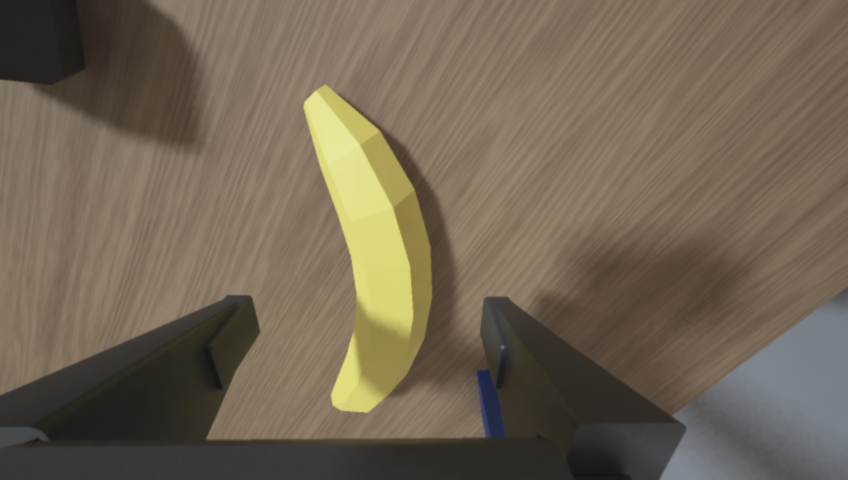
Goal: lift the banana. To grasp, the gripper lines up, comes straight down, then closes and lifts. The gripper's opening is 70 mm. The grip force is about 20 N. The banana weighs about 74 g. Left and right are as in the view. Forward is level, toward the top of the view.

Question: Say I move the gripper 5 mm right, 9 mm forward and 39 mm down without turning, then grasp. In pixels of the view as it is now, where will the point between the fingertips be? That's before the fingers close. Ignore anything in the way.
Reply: [393, 237]

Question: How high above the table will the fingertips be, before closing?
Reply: 6 mm

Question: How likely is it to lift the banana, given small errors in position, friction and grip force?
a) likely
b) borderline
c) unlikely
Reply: a
